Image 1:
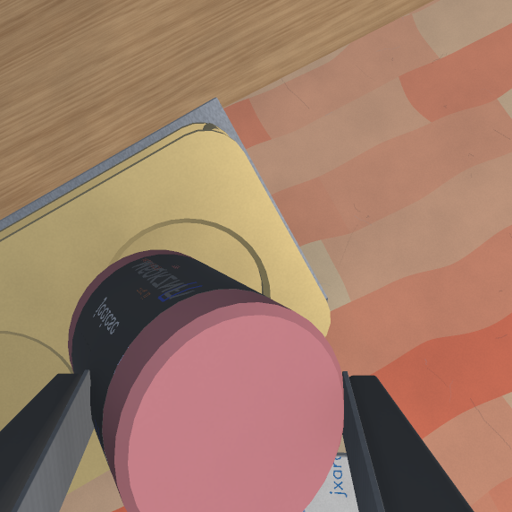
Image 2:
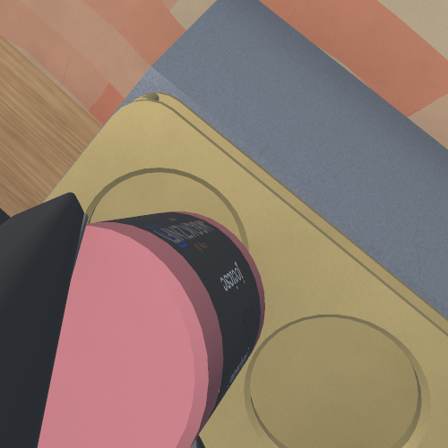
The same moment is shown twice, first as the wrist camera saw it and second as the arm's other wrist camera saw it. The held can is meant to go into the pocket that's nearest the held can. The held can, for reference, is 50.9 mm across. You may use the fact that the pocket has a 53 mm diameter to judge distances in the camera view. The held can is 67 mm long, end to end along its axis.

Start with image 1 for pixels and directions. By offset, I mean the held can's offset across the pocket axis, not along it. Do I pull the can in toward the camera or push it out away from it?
Pull it in toward the camera, 4.1 mm.
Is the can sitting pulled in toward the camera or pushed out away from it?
Pushed out away from the camera, 4.1 mm.
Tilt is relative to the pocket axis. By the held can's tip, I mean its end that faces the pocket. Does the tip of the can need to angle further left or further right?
Further right
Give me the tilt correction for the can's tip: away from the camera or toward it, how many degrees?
Toward the camera, 7.5°
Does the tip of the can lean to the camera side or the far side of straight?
It leans to the far side, by 7.5°.
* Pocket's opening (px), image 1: (186, 301)
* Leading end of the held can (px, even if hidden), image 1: (151, 330)
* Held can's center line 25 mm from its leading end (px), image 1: (176, 358)
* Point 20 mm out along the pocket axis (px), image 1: (188, 329)
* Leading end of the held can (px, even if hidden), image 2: (182, 294)
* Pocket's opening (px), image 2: (161, 252)
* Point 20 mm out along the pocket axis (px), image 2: (153, 277)
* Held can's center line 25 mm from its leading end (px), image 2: (154, 311)
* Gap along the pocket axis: 0.0106 m
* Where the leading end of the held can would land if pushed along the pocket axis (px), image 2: (185, 279)
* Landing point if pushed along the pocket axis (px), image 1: (152, 315)
